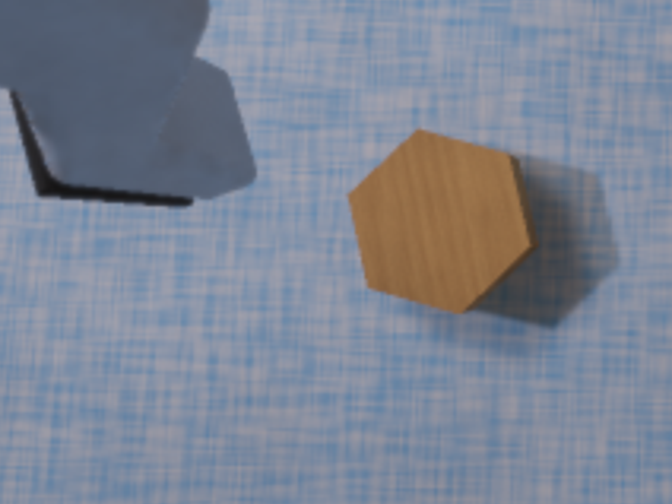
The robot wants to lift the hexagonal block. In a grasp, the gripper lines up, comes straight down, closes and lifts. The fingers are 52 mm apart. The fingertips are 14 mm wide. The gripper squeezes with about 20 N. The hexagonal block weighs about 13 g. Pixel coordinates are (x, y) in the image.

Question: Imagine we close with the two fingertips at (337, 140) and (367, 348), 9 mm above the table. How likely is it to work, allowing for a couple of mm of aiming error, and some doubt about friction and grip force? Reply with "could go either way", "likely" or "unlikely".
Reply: could go either way
